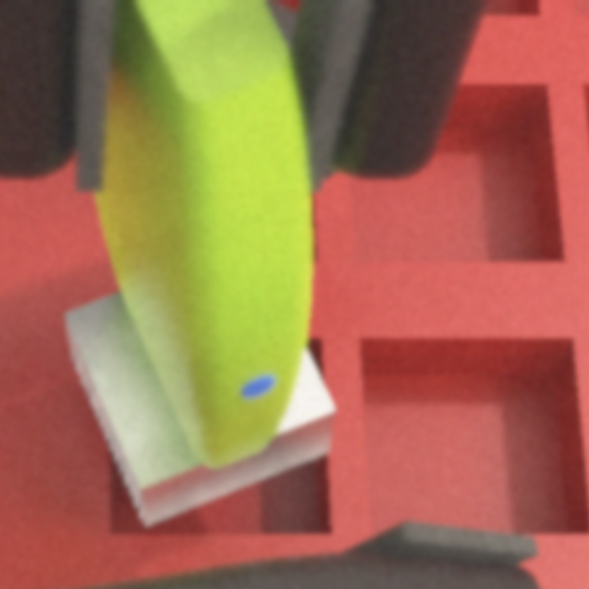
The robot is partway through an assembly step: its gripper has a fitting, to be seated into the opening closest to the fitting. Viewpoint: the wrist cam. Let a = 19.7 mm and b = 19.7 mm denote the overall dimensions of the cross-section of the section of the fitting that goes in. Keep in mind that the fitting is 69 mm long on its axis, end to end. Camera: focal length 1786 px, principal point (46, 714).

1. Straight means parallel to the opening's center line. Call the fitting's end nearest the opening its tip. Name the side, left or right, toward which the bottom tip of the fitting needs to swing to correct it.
left
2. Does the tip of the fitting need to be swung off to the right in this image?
No.
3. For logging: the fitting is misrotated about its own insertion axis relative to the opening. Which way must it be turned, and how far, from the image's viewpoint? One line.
clockwise 21 degrees
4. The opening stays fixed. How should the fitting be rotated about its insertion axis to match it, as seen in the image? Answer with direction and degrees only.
clockwise 21 degrees
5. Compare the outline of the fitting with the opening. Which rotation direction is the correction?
Clockwise
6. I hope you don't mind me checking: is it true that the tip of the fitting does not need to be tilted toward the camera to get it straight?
No
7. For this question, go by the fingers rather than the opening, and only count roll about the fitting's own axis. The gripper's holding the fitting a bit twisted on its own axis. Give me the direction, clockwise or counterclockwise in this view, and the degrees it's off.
Counterclockwise, 21°
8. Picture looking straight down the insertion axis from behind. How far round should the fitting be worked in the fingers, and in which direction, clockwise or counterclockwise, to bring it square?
21° clockwise
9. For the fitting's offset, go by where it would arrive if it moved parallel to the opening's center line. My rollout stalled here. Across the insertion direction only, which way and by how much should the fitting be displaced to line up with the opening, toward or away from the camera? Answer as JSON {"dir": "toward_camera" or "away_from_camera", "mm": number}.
{"dir": "toward_camera", "mm": 1}
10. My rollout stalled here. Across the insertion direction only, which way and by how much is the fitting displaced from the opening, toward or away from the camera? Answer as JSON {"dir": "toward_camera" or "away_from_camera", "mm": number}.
{"dir": "away_from_camera", "mm": 1}
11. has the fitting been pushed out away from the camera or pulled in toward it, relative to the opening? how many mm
pushed out away from the camera, 1 mm
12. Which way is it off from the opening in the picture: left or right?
Left
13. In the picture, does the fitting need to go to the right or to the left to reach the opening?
It needs to go to the right.
